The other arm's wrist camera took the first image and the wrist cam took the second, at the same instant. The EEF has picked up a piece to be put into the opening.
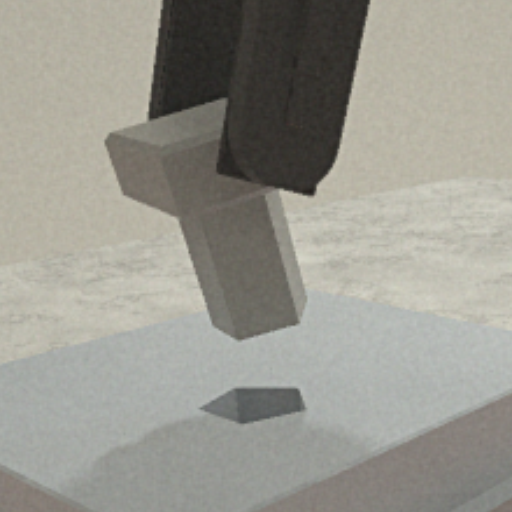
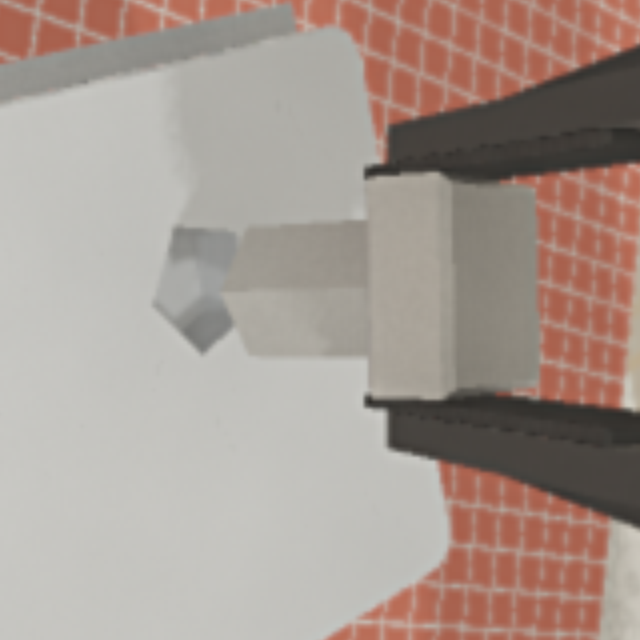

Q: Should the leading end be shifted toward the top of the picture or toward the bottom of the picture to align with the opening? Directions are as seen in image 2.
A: up
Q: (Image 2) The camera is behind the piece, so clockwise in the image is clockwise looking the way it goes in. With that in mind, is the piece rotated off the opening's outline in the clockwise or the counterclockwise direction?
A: It's rotated off in the clockwise direction.
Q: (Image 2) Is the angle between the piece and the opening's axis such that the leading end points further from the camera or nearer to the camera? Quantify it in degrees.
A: 11.8 degrees nearer
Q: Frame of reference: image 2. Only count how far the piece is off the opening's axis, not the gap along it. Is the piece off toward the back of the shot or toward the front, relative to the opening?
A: Toward the front
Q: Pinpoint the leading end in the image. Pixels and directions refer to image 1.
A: x=262, y=318
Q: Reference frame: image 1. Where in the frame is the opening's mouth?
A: x=256, y=403
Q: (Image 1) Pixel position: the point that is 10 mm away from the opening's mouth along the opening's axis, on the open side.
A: x=250, y=342
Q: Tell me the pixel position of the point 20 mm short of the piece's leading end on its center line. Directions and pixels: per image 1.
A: x=225, y=190
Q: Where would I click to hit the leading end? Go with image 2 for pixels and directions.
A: x=259, y=291
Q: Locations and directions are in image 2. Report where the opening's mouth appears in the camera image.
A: x=204, y=285
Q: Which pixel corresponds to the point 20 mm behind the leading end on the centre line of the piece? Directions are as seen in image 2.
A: x=410, y=288
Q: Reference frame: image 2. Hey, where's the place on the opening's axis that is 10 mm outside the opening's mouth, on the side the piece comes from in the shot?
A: x=258, y=285
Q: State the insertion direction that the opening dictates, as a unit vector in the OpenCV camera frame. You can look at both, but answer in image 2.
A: [-0.60, 0.01, 0.80]
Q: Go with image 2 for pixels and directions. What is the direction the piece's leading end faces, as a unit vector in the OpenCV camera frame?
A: [-0.75, 0.02, 0.66]
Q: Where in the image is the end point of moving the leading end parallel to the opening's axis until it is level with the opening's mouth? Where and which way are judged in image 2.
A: x=187, y=292
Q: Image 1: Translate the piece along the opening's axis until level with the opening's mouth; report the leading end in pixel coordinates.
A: x=270, y=398
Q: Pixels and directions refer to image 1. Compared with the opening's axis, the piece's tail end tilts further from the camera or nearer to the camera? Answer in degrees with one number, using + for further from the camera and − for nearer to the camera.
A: -5.6
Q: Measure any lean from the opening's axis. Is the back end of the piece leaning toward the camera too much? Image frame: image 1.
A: Yes
